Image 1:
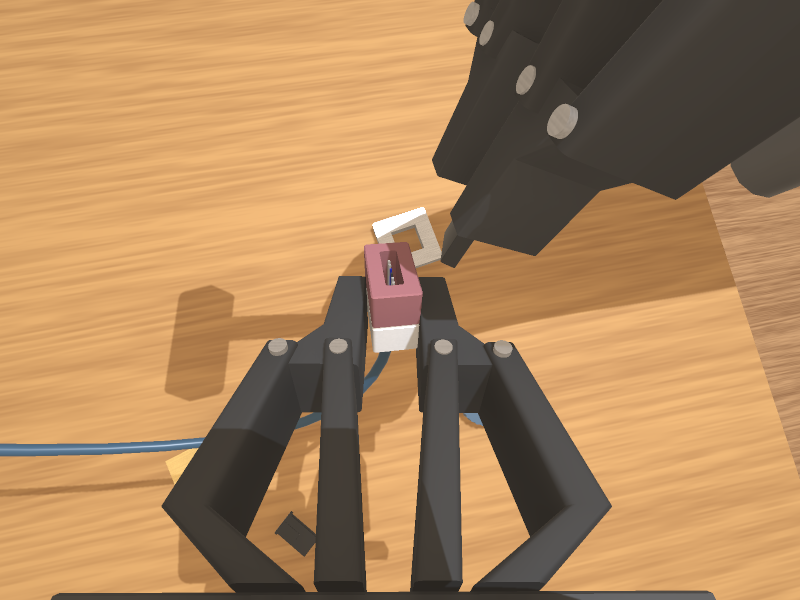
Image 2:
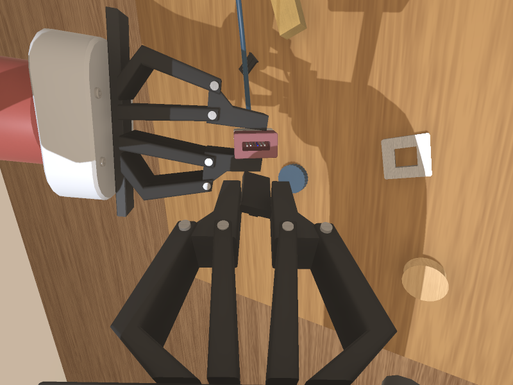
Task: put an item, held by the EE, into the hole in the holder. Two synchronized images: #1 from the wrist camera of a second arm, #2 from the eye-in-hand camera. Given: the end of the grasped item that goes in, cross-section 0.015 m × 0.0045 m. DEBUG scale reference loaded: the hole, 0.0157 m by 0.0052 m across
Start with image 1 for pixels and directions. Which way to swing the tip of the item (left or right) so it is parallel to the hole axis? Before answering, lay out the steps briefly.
Tip at (449, 250)
10 mm back along its center line: (466, 222)
If it were straight, that would be at (453, 219)
The difference has a component of 13.9 px right
At about 3.77 px/mm, that's 13.9 / 3.77 = 3.7 mm
Its rear end leans asin(3.7 / 10) = 22° that way, so its tip points left
Answer: Right

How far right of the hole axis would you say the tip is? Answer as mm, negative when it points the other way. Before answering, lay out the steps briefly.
Tip at (449, 250), hole at (391, 267)
Gap along the axis ≈ 5.1 mm
Pushed straight in, it lands at (447, 264)
Its miss has a component of 55.5 px right
Scale that way ≈ 3.45 px/mm
Offset = 55.5 / 3.45 = 16.1 mm
Answer: 16.1

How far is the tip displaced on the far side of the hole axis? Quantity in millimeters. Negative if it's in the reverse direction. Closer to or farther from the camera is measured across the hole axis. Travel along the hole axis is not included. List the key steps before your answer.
Tip at (449, 250), hole at (391, 267)
Gap along the axis ≈ 5.1 mm
Pushed straight in, it lands at (447, 264)
Its miss has a component of 7.0 px farther from the camera
Scale that way ≈ 2.15 px/mm
Offset = 7.0 / 2.15 = 3.3 mm
Answer: 3.3

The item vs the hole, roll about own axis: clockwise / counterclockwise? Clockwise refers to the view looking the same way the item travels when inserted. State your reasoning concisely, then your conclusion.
Across its tip, its midline runs from (442, 246) to (456, 253)
Matched to the hole, that would run from (442, 248) to (455, 251)
So it's rolled about 18° clockwise
Answer: Clockwise

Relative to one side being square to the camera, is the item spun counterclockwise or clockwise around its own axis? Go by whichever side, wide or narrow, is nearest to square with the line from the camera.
Counterclockwise

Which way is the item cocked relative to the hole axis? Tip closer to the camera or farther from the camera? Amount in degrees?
Farther, 1°

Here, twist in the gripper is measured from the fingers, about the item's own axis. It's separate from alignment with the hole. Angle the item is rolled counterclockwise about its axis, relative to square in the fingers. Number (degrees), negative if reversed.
-18
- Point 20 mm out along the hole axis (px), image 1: (392, 205)
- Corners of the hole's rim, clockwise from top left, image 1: (379, 251), (396, 250), (404, 284), (385, 285)
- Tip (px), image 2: (256, 176)
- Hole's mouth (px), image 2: (256, 146)
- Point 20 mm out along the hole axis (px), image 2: (259, 153)
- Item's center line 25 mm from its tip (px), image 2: (255, 208)
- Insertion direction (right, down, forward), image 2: [-0.09, -0.36, 0.93]
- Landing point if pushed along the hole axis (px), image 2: (255, 174)

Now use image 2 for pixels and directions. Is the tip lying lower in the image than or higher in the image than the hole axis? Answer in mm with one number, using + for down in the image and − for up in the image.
16.4

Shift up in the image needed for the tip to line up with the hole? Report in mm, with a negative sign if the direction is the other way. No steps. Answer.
16.4

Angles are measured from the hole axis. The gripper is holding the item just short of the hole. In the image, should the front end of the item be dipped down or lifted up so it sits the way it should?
down
